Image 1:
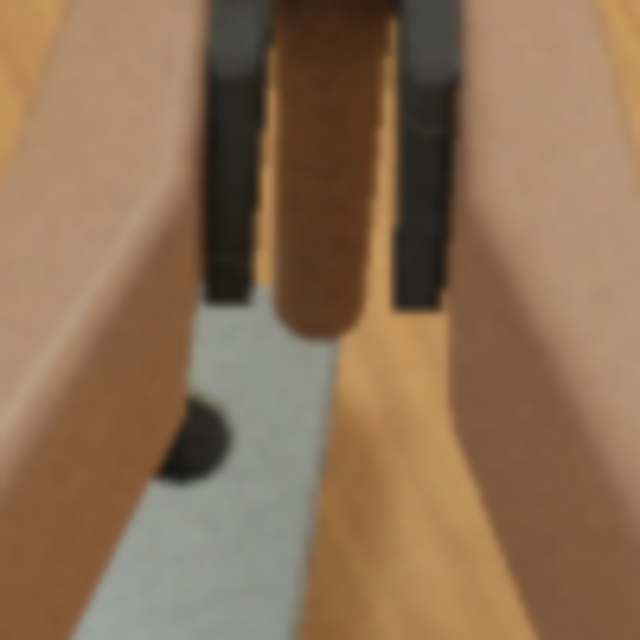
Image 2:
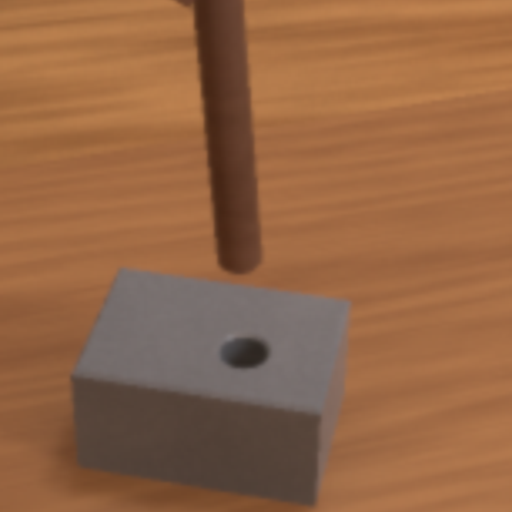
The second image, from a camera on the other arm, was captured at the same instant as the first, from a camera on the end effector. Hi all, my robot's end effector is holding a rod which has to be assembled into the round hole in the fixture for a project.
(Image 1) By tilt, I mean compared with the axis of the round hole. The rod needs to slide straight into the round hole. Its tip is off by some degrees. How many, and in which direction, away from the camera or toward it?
5 degrees, away from the camera.
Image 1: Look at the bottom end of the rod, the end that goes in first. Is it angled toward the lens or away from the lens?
away
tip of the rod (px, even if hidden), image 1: (318, 302)
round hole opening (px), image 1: (180, 437)
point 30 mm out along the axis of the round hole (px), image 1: (179, 218)
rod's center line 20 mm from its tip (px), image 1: (326, 159)
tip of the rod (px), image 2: (240, 263)
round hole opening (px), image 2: (243, 350)
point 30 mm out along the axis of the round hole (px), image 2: (246, 151)
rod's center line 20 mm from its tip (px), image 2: (227, 112)
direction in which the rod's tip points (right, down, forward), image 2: [0.08, 0.78, 0.62]
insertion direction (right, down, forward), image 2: [0.01, 0.77, 0.64]
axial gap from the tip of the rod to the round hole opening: 20 mm
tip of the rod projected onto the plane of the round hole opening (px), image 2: (238, 391)
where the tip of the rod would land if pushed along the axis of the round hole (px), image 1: (306, 438)
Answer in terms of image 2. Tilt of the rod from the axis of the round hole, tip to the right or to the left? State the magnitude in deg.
right, 5°
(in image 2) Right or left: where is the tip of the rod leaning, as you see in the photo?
right
